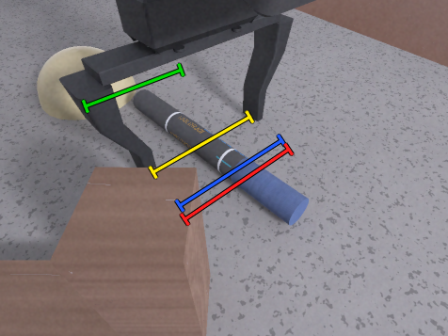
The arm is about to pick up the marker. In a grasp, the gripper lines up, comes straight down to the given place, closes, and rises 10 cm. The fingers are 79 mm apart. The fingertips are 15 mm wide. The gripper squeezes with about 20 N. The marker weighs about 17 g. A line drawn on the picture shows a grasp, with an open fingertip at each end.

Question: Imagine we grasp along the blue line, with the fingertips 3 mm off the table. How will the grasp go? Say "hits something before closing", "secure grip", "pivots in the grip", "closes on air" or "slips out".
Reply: secure grip
